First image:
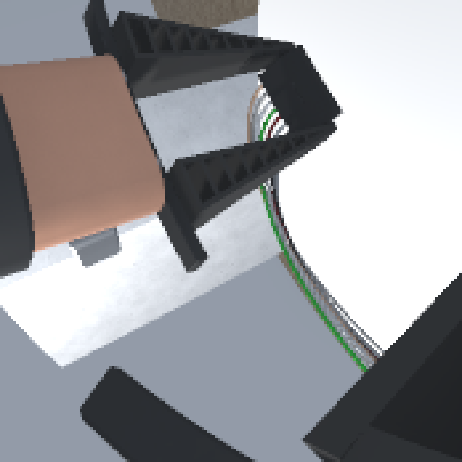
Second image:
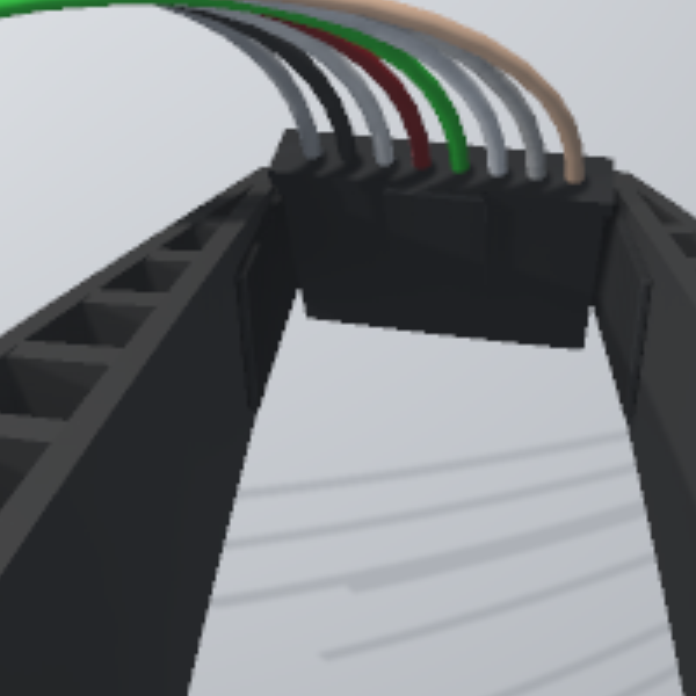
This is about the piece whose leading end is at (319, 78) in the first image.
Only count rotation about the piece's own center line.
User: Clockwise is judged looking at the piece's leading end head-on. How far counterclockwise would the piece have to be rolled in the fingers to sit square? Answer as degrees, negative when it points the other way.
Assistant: -9

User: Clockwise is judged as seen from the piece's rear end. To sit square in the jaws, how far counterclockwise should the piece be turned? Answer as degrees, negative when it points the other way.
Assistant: +9
